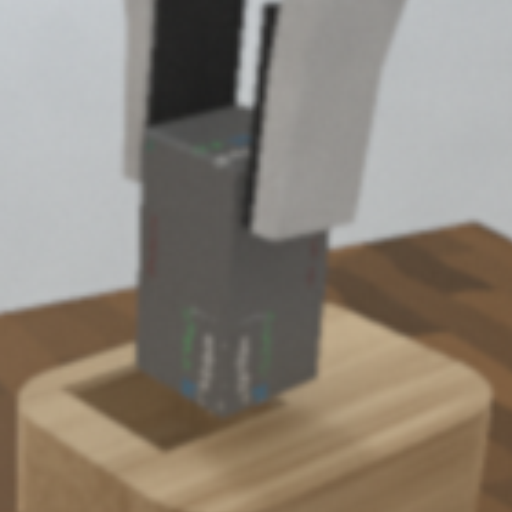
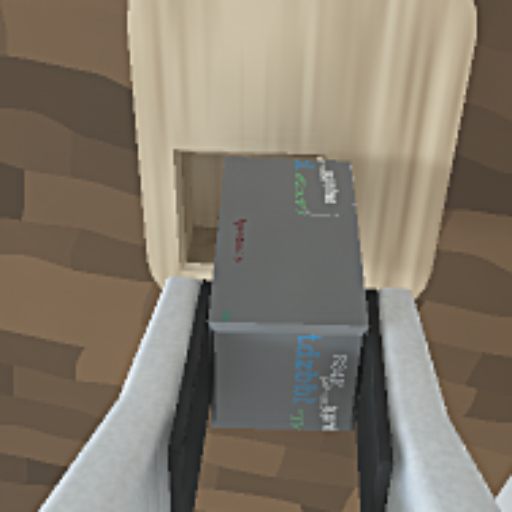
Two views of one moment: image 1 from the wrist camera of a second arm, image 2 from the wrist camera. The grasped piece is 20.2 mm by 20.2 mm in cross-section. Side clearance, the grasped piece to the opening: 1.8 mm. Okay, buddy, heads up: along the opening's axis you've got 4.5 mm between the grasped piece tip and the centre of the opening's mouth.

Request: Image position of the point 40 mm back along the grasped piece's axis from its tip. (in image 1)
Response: [239, 136]
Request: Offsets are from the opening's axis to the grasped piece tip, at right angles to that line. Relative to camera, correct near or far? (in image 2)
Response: Far
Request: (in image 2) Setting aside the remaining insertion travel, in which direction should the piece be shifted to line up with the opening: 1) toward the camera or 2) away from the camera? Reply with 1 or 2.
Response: 2
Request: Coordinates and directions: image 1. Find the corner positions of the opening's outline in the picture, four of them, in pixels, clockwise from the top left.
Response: [69, 388], [181, 350], [279, 403], [165, 447]
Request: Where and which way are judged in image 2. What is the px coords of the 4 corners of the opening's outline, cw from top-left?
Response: [180, 155], [320, 161], [312, 272], [185, 266]
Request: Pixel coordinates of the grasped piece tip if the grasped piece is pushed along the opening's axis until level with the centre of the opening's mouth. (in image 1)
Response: [224, 401]
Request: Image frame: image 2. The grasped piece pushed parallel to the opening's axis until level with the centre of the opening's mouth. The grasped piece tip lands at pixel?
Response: [286, 193]
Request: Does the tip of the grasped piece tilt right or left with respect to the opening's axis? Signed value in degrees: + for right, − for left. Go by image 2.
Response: -1
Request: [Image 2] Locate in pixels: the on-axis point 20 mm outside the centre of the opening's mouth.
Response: [242, 287]
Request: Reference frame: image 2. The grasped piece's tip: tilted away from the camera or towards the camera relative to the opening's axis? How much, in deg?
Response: towards, 1 degree
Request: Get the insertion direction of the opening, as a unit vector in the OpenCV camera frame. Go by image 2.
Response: [0.04, -0.64, 0.77]
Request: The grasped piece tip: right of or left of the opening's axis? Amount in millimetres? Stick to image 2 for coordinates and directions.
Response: right, 6.1 mm
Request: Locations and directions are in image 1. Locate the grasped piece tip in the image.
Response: [226, 376]
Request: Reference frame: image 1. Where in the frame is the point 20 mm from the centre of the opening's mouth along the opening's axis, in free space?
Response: [178, 280]
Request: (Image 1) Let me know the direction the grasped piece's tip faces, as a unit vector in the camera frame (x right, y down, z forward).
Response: [-0.04, 0.90, 0.43]
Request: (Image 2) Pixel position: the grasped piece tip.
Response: [285, 207]
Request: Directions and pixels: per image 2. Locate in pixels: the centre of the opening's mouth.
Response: [249, 216]
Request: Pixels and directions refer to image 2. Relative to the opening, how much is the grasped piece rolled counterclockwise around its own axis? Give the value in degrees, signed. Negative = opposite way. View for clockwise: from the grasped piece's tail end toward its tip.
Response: 0
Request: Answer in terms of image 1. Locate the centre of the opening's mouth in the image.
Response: [174, 396]
